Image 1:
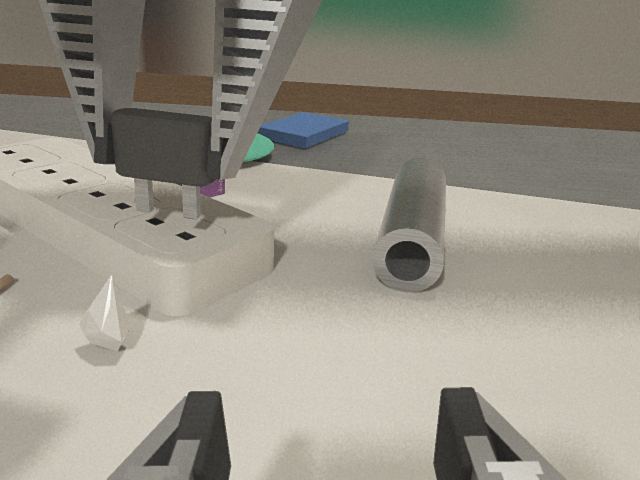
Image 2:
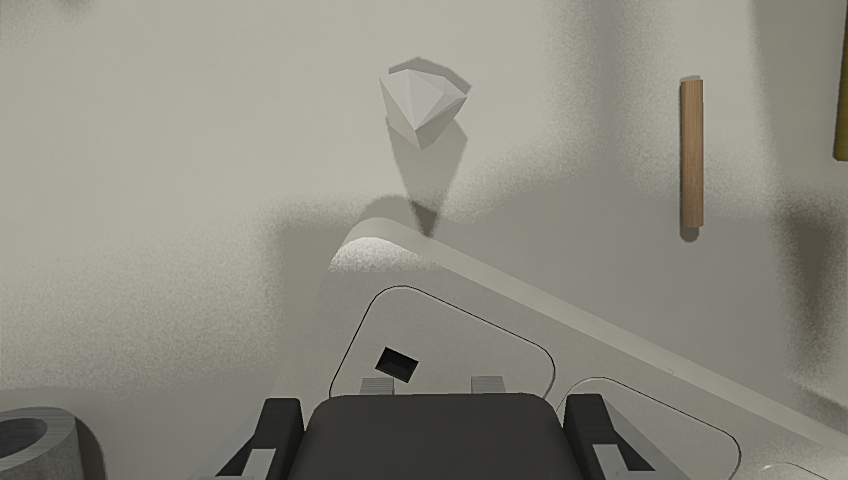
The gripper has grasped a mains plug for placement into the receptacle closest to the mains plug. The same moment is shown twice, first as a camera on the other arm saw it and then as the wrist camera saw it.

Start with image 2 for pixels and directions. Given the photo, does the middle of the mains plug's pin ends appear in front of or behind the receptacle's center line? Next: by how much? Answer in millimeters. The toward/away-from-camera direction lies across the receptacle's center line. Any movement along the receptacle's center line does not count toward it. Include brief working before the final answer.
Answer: Image 2: tip at (432, 384), receptacle at (441, 385)
Image 1: tip at (168, 214), receptacle at (170, 228)
Let g be the gap along the axis, d the offset away from image 2's camera, and s the offset to the right in image 2
s ≈ -1.9 mm
In image 2 it looks -0.2 mm out along the axis: 0.45 g + 0.89 d + 0.01 s = -0.2
In image 1 it looks 6.3 mm out along the axis: 0.91 g + 0.37 d + 0.18 s = 6.3
Solving: g = 9.3 mm, d = -4.9 mm
So: In front, 4.9 mm
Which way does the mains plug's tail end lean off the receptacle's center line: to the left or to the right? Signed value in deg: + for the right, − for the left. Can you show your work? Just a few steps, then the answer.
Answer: Tip at (432, 384)
30 mm back along its center line: (434, 475)
If it were straight, that would be at (434, 474)
The difference has a component of 0.1 px to the left
At about 6.44 px/mm, that's 0.1 / 6.44 = 0.0 mm
Its tail end leans asin(0.0 / 30) = 0° that way
So: 0
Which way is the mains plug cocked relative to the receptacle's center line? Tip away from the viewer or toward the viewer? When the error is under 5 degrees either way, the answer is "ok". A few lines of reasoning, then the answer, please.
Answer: If it were straight, the mains plug would be seen about 27° from end-on
It's seen about 27° from end-on
Its tail end leans 27 - 27 = 0°
So: ok
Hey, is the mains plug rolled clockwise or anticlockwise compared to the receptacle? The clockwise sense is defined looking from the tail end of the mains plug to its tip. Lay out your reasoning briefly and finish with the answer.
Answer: Across its tip, its midline runs from (363, 385) to (501, 383)
Matched to the receptacle, that would run from (369, 356) to (493, 412)
So it's rolled about 27° anticlockwise
So: Anticlockwise
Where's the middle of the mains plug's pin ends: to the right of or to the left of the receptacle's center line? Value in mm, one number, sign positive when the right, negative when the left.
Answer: -1.9
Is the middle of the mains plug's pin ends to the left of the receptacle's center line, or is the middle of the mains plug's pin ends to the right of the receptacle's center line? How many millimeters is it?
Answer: Left, 1.9 mm
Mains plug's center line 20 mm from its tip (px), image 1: (166, 170)
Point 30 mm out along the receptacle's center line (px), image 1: (166, 165)
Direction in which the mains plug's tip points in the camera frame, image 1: [-0.06, 0.91, 0.41]
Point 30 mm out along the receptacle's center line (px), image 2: (445, 465)
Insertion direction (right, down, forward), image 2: [0.01, -0.22, 0.97]
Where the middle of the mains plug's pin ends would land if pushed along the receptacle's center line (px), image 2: (432, 365)
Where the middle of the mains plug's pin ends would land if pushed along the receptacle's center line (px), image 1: (169, 233)
